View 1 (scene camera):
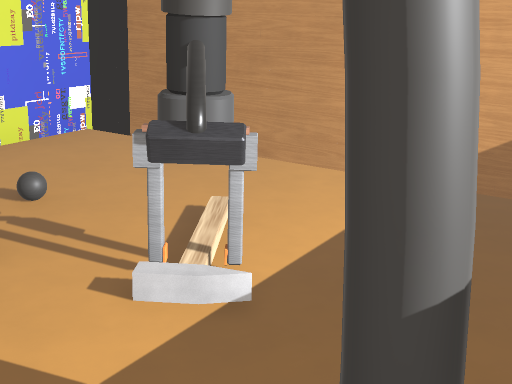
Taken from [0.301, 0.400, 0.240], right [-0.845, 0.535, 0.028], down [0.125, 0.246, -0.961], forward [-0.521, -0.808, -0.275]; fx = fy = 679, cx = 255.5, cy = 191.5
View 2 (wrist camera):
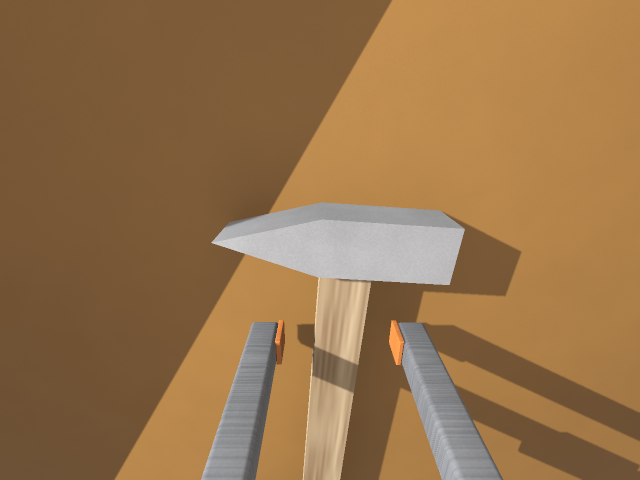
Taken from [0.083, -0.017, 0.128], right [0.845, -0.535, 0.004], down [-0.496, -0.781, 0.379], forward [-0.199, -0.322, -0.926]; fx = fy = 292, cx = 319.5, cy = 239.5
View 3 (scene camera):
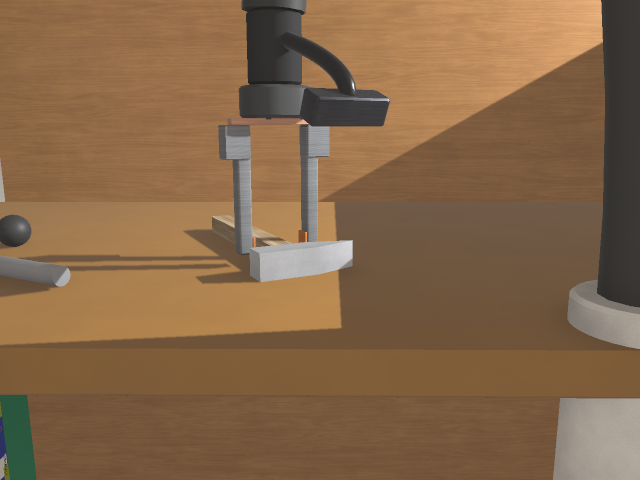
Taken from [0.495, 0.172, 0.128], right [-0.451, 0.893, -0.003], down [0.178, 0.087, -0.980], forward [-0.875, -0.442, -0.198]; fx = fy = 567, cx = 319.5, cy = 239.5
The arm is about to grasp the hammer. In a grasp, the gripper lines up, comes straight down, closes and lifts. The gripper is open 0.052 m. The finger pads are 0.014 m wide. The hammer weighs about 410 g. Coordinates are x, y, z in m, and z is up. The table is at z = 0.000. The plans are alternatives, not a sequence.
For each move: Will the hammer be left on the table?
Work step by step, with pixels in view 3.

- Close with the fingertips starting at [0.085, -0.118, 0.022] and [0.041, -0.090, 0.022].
Open fingertips: [237, 246] and [288, 240]
Their height above the table: 0.022 m
Way in: clear.
Between the pads: nothing. They close 0.003 m short of it.
Answer: Yes

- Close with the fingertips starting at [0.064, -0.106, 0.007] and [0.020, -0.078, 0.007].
Open fingertips: [261, 259] and [310, 252]
Their height above the table: 0.007 m
Way in: clear.
The fingers overlap it by 0.011 m from their tips.
Width at the pads: 0.022 m
Once gripped, the pads press on it about 5° from head-on.
Weight: about 410 g
Center of mass: [288, 256], 0.022 m horizontally from the middle of where it's gripped
The pads can hold that.
Answer: No
